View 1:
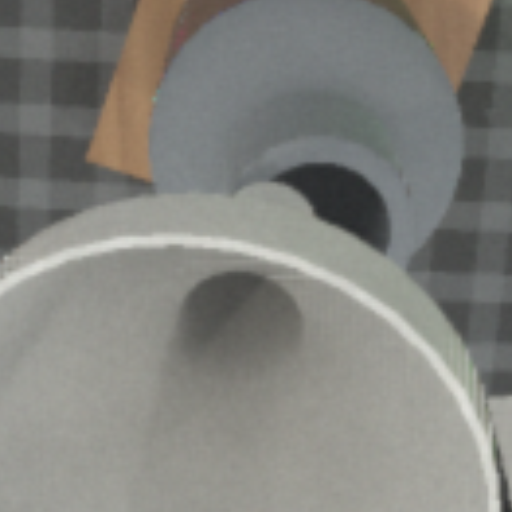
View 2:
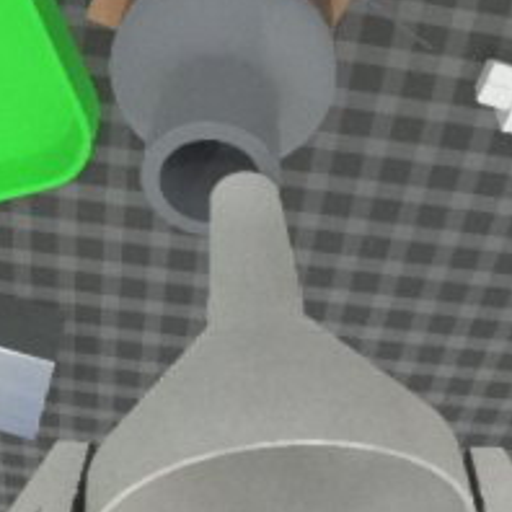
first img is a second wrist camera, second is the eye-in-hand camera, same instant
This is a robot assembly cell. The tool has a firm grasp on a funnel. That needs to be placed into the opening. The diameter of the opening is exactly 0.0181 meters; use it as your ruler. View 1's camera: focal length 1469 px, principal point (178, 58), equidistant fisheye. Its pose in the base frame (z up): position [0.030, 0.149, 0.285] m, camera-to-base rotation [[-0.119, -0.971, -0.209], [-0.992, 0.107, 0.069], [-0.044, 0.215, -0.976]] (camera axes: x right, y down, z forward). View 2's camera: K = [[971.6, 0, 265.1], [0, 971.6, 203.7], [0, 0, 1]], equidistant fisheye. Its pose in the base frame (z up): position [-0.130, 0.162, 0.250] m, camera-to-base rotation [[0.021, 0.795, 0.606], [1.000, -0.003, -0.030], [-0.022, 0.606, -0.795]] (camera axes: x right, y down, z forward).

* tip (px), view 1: (268, 228)
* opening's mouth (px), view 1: (318, 231)
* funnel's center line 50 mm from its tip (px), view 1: (219, 404)
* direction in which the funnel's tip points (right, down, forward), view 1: [0.15, -0.21, 0.97]
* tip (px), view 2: (244, 199)
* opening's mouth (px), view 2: (210, 182)
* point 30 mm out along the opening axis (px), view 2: (196, 299)
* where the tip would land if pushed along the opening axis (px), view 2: (245, 191)
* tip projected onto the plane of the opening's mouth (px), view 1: (267, 221)
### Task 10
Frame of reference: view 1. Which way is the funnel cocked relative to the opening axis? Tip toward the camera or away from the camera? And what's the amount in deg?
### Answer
away, 1°
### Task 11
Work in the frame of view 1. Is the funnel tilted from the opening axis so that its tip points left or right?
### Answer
right
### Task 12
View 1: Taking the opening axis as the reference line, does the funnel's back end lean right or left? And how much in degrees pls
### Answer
left, 6°
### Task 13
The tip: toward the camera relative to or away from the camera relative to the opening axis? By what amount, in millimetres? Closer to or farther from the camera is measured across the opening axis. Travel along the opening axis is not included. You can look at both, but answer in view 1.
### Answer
toward, 1.9 mm
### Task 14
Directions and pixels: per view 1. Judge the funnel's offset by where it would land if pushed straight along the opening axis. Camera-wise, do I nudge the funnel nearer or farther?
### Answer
farther
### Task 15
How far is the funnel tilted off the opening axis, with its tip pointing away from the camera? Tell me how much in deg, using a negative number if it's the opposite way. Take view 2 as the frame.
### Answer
0
